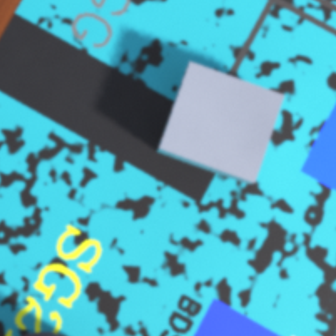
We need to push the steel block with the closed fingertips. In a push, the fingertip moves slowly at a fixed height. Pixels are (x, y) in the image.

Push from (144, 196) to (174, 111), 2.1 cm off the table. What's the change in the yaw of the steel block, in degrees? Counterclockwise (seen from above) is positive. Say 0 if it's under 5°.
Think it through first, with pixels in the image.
In the image, it goes mostly up.
The center of mass is at (219, 124).
The push's line passes left of the center of mass.
Pushing up, left of the center of mass, turns it clockwise.
Answer: -41
